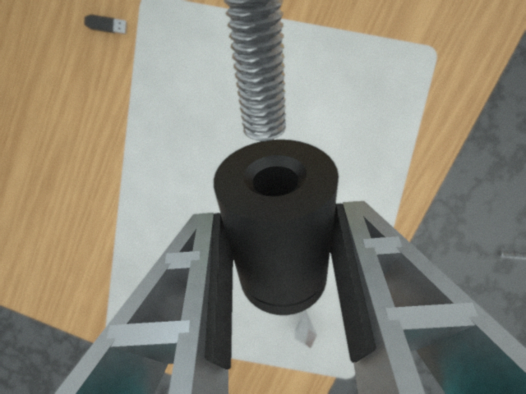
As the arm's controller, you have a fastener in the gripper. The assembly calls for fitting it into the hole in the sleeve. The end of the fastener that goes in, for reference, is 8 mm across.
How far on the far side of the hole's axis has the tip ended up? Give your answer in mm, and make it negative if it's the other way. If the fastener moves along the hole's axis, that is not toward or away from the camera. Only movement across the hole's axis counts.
1.2

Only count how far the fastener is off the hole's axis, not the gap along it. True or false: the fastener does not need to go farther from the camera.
True

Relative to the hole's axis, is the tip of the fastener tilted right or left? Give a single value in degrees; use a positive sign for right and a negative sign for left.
-1

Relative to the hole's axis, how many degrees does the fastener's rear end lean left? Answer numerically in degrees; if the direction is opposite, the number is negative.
-1

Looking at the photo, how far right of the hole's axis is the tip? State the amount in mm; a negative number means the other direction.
-1.2

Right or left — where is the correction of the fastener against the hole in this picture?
Right

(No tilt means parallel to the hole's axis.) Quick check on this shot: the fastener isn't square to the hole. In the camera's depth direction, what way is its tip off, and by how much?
Away from the camera, 2°

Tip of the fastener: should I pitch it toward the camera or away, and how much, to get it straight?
Toward, 2°
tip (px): [264, 129]
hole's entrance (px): [274, 174]
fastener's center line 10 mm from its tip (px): [259, 75]
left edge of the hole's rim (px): [251, 176]
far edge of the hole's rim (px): [273, 160]
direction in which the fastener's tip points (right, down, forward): [0.08, 0.69, 0.72]
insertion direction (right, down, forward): [0.09, 0.71, 0.70]
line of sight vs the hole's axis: 50°
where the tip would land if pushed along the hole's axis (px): [268, 171]
